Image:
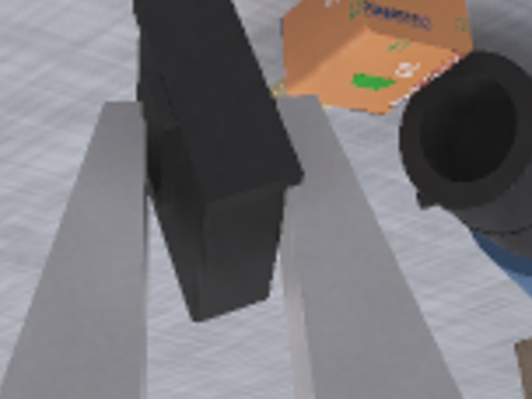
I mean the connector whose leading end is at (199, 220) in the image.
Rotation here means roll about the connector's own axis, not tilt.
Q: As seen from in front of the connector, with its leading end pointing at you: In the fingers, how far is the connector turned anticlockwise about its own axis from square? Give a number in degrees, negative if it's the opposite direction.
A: -17

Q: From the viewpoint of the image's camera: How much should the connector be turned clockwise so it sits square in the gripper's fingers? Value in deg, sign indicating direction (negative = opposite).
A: 17

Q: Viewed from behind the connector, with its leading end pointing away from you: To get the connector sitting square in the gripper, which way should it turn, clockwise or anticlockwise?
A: Clockwise

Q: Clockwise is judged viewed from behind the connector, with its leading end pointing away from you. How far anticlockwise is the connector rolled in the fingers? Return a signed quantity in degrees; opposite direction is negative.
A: 17
